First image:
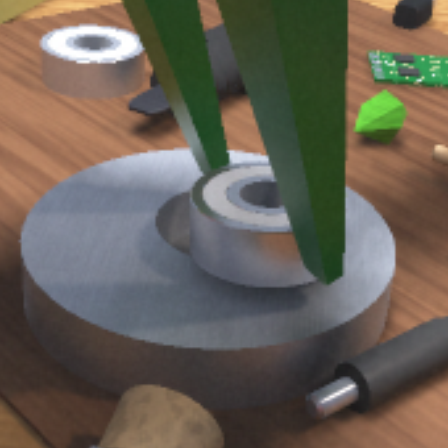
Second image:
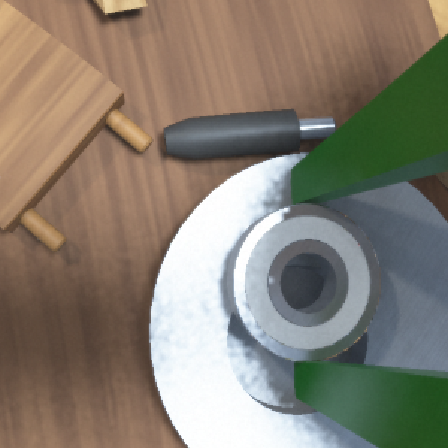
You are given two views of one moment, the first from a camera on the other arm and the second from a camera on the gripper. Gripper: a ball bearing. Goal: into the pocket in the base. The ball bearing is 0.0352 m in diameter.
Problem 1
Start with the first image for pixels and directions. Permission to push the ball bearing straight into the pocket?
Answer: No. Swing the ball bearing's back end 2.5° closer to the camera, pivoting on its leading end. Move the ball bearing 9 mm left and 11 mm farther from the camera. Then slide it straight in.
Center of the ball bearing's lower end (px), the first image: [266, 246]
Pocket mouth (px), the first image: [231, 222]
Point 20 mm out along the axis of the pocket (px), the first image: [236, 148]
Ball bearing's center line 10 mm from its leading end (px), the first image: [268, 207]
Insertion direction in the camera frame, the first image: [-0.10, 0.87, 0.47]
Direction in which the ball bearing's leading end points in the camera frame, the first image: [-0.07, 0.90, 0.44]
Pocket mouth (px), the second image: [298, 340]
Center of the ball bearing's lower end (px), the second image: [297, 280]
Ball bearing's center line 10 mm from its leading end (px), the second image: [305, 282]
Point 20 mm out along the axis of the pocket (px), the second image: [315, 345]
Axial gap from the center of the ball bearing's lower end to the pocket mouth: 1 mm
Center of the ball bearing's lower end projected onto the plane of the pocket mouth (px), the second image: [296, 280]
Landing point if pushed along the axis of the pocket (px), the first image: [265, 250]

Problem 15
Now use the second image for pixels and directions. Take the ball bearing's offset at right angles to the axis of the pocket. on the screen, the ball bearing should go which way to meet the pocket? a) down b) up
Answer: a

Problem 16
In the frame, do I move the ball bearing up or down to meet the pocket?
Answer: down
